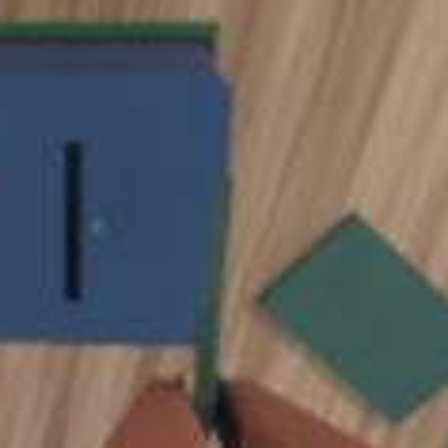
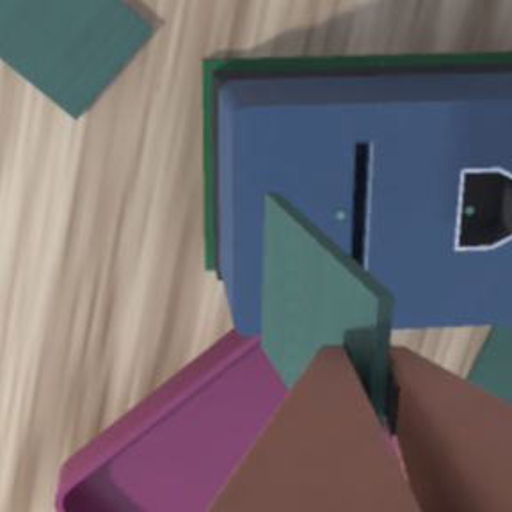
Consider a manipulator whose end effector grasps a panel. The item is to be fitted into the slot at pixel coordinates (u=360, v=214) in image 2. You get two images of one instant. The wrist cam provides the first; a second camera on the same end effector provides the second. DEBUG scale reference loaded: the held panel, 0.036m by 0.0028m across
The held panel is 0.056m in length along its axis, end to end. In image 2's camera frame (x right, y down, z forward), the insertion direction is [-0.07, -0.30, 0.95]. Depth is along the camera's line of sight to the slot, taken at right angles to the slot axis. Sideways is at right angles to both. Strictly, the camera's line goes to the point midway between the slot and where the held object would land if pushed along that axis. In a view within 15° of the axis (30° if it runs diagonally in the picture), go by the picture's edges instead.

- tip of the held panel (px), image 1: (218, 268)
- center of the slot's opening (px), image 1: (72, 225)
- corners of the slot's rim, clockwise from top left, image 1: (64, 143), (81, 143), (80, 303), (64, 303)
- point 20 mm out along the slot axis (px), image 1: (70, 259)
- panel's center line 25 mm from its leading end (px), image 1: (212, 325)
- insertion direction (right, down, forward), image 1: [0.08, -0.31, 0.95]
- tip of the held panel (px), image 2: (268, 270)
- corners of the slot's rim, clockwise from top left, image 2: (357, 144), (371, 143), (364, 280), (351, 281)
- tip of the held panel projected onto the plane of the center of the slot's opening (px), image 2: (252, 226)
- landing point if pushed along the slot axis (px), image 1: (202, 217)
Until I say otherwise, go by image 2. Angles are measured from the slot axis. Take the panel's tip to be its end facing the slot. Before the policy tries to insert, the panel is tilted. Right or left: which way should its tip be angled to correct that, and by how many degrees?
Right, 8 degrees
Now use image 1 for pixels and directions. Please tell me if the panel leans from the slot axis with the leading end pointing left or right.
right
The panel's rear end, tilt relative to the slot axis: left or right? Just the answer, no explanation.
left
